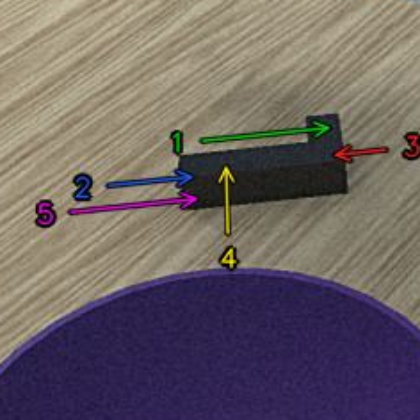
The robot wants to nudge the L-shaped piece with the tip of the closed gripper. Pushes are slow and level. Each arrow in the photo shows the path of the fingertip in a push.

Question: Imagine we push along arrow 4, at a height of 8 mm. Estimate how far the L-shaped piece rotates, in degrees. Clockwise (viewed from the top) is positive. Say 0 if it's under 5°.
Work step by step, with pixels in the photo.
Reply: The push goes from (227, 233) to (226, 167).
In the photo, it goes mostly up.
The center of mass is at (276, 168).
The push's line passes left of the center of mass.
Pushing up, left of the center of mass, turns it clockwise.
Answer: 36
